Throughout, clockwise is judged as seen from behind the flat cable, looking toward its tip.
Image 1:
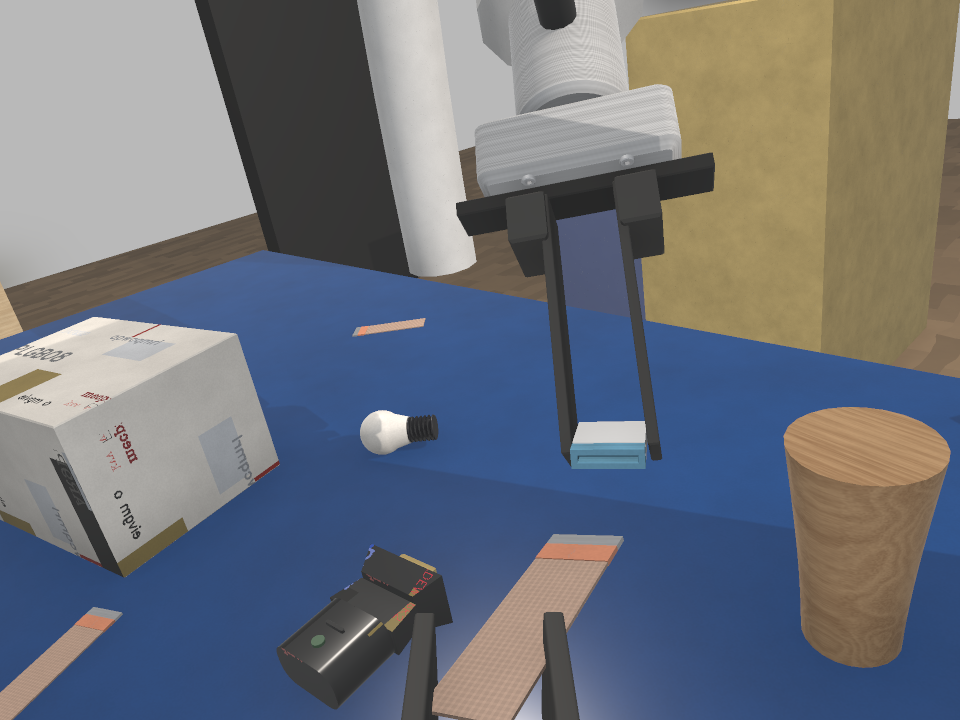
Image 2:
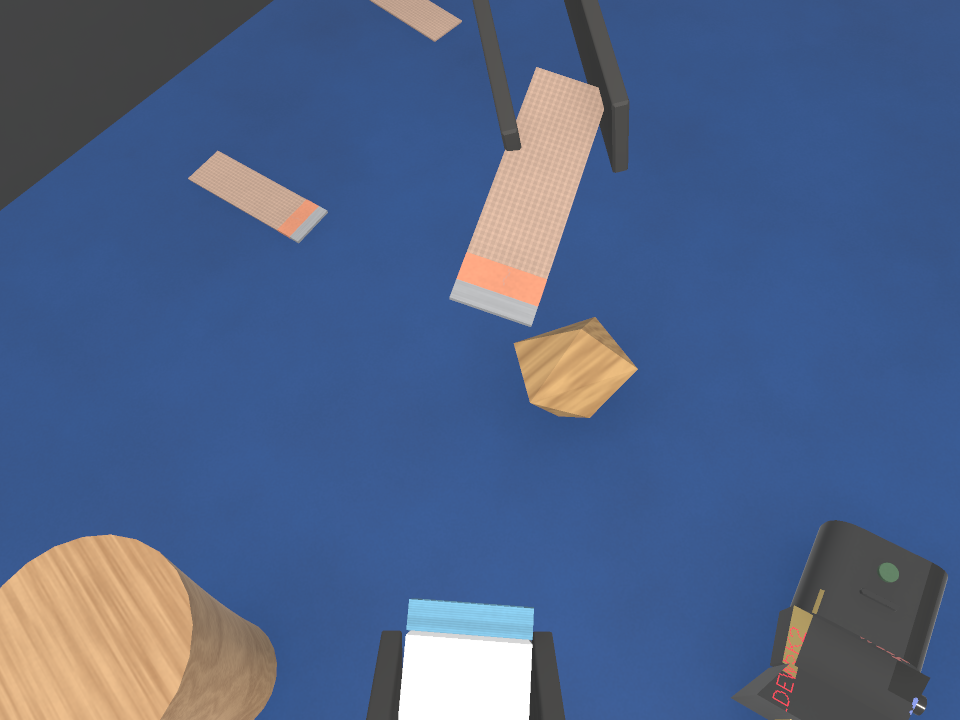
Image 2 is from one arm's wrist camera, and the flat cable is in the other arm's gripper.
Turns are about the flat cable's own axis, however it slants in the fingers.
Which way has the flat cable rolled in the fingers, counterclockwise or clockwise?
Counterclockwise

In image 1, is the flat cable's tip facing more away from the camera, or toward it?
Away

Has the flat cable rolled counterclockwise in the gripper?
Yes
